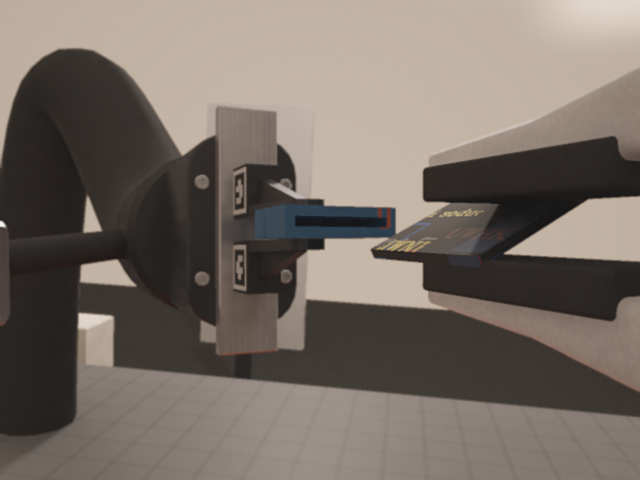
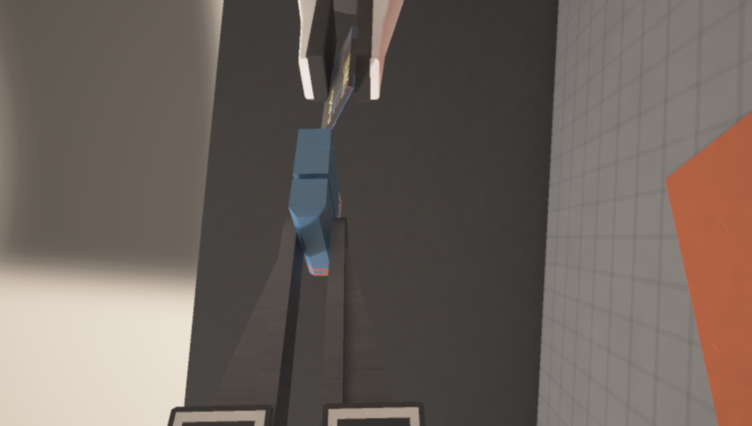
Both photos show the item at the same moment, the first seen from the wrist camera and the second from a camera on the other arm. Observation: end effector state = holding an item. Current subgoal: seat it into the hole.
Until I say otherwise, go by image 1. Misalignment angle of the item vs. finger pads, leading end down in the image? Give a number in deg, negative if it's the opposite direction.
0

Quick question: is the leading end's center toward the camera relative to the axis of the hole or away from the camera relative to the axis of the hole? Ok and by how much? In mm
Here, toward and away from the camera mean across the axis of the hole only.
away, 4.0 mm

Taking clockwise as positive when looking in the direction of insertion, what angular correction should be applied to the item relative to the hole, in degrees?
27°

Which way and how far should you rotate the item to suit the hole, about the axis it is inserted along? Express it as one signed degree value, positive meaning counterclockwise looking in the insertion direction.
-27°

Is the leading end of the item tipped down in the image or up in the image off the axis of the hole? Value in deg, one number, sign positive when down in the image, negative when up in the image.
-2

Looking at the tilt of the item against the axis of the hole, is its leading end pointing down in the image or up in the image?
up

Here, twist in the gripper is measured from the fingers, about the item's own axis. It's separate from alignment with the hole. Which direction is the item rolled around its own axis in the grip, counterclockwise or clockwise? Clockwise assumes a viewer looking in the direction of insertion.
counterclockwise
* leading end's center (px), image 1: (418, 226)
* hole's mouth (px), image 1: (342, 221)
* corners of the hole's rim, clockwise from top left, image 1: (295, 215), (387, 217), (387, 227), (295, 226)
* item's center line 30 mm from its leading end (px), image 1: (527, 225)
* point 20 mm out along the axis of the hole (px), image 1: (384, 217)
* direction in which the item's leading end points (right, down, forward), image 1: [-0.41, -0.02, 0.91]
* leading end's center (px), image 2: (335, 115)
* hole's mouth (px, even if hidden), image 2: (322, 170)
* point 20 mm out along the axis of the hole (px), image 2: (326, 118)
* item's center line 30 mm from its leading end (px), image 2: (341, 58)
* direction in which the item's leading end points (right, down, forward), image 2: [-0.01, 0.81, -0.58]
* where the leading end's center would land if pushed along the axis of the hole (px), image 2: (331, 180)
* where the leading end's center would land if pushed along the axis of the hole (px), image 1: (358, 230)

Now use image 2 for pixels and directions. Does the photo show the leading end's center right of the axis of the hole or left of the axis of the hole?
right

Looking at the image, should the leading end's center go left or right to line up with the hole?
left
